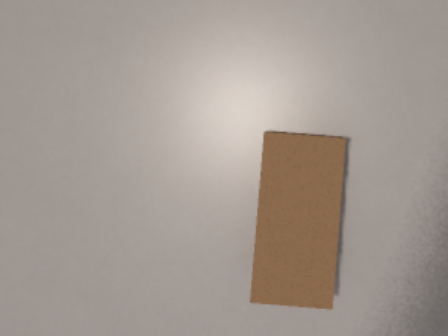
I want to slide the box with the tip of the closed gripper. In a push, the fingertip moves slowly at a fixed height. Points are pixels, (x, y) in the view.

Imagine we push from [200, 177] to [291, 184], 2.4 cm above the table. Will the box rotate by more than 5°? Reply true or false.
true
